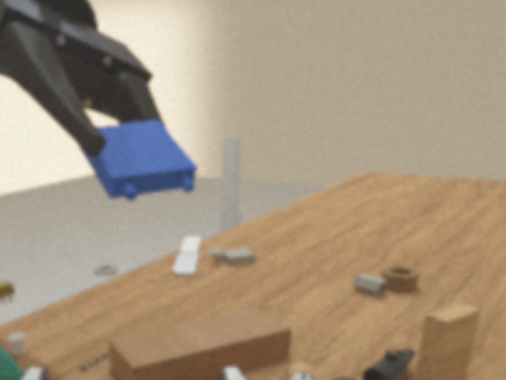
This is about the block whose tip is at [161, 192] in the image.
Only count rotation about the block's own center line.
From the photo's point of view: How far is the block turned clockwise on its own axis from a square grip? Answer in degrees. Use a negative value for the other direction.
-24
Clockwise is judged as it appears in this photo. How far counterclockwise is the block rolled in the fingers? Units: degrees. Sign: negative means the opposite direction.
+24
